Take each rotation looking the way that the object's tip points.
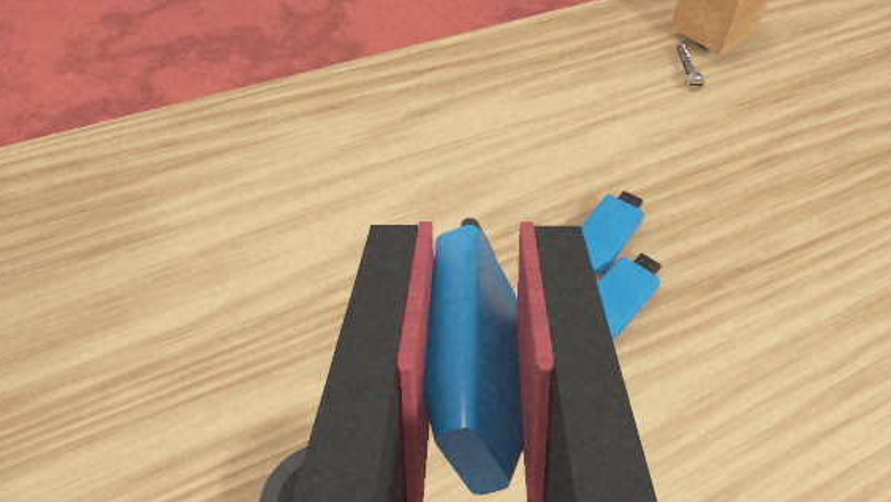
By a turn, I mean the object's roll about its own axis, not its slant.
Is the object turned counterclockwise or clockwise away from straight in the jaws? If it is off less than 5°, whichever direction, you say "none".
Counterclockwise
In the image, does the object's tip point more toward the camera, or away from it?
Away
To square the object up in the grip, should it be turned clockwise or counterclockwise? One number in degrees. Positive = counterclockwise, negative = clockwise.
-24
